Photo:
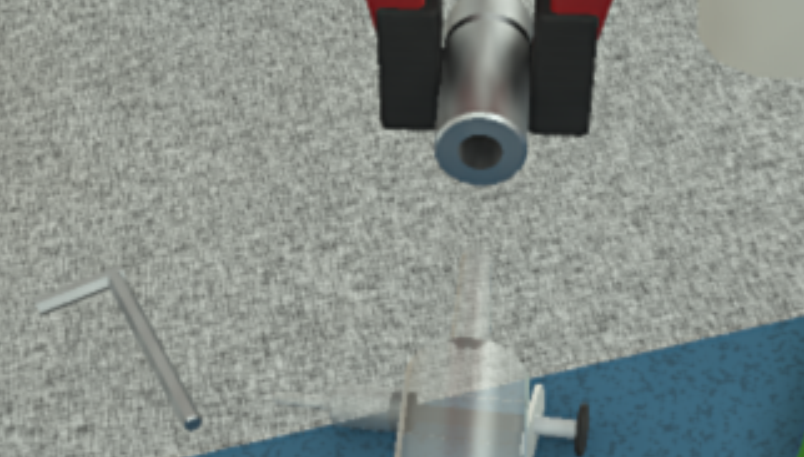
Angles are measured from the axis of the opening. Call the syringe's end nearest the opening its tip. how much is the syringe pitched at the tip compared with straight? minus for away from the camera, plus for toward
-3°

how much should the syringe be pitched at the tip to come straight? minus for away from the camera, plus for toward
+3°

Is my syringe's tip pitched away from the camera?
Yes.

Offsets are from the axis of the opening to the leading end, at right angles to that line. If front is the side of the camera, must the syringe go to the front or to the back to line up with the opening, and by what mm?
To the front, 7.2 mm.
